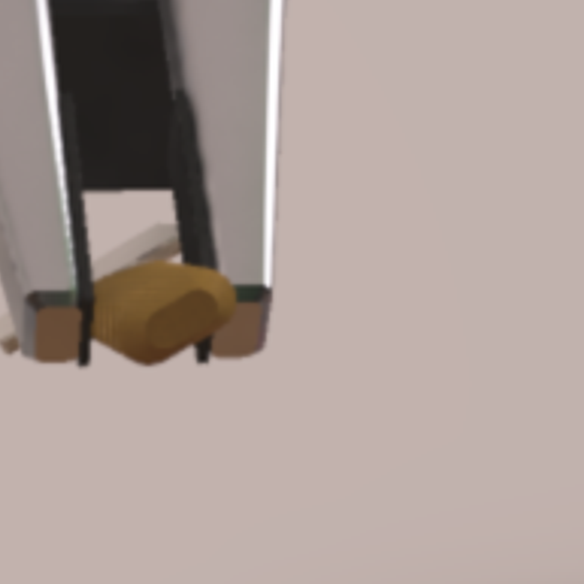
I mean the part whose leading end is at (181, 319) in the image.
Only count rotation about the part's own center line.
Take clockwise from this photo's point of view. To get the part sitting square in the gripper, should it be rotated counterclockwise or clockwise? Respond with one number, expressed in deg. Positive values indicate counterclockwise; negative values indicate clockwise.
-29.6

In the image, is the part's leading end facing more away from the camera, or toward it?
Toward

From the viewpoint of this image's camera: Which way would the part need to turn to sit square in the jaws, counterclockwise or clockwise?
Clockwise
